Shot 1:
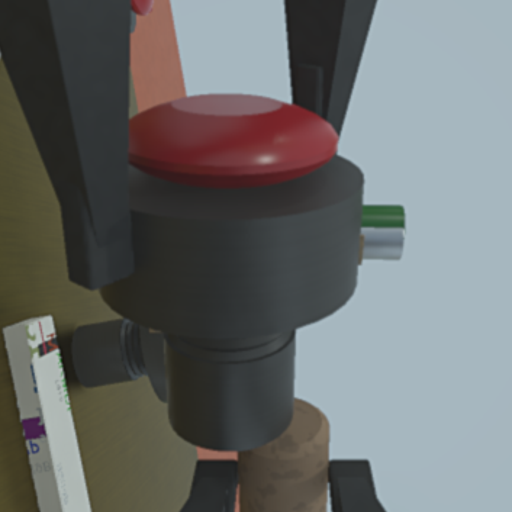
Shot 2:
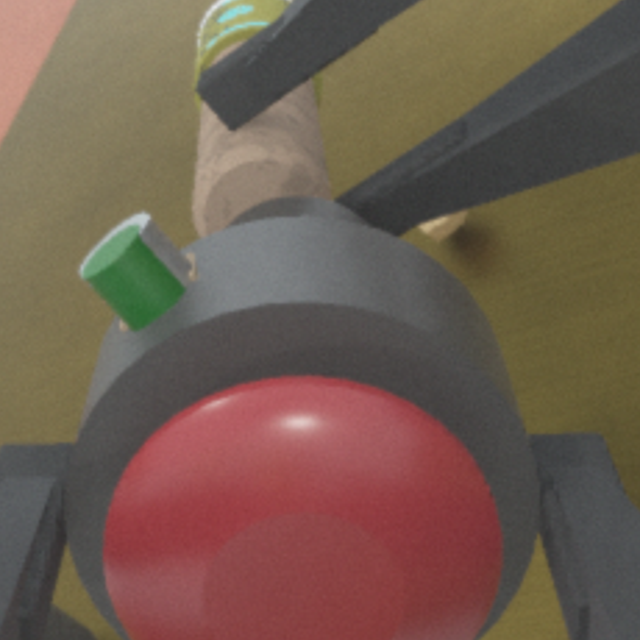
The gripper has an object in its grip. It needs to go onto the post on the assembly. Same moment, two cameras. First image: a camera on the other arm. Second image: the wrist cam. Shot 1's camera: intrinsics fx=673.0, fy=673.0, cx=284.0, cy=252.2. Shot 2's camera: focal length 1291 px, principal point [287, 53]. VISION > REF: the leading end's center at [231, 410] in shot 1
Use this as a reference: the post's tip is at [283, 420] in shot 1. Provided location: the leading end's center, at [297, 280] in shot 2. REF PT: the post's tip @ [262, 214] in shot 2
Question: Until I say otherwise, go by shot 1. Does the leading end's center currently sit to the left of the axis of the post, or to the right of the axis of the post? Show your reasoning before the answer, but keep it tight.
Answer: Leading end at [231, 410], post at [283, 420]
Gap along the axis ≈ 0.6 mm
Pushed straight on, it lands at [231, 413]
Its miss has a component of 51.5 px to the left
Scale that way ≈ 4.03 px/mm
Offset = 51.5 / 4.03 = 12.8 mm
So: Left
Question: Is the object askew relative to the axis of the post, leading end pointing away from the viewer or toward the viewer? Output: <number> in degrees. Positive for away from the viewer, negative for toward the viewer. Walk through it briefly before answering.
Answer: If it were straight, the object would be seen about 52° from end-on
It's seen about 53° from end-on
Its tail end leans 53 - 52 = 1° away from the viewer, so its leading end points toward the viewer
So: -1
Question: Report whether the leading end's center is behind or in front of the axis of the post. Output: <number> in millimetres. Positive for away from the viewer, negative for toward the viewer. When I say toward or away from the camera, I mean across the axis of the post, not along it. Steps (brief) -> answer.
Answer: Shot 1: leading end at [231, 410], post at [283, 420]
Shot 2: leading end at [297, 280], post at [262, 214]
Let g be the gap along the axis, d the offset away from shot 1's camera, and s the offset to the right in shot 1
s ≈ -12.8 mm
In shot 1 it looks 2.3 mm out along the axis: 0.78 g + 0.63 d + 0.03 s = 2.3
In shot 2 it looks 5.5 mm across the axis (right is positive): -0.77 d - 0.64 s = 5.5
Solving: g = 0.6 mm, d = 3.5 mm
So: +3.5
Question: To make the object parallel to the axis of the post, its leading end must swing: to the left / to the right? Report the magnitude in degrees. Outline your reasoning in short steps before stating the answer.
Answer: Leading end at [231, 410]
50 mm back along its center line: [228, 224]
If it were straight, that would be at [223, 226]
The difference has a component of 5.0 px to the right
At about 4.57 px/mm, that's 5.0 / 4.57 = 1.1 mm
Its tail end leans asin(1.1 / 50) = 1° that way, so its leading end points to the left
So: 1° right
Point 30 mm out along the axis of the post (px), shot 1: [282, 314]
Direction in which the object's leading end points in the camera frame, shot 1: [-0.02, 0.92, 0.40]
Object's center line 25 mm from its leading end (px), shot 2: [299, 358]
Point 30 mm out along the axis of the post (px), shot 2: [265, 301]
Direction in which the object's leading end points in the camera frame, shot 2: [0.00, -0.29, 0.96]
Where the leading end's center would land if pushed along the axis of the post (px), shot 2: [297, 279]
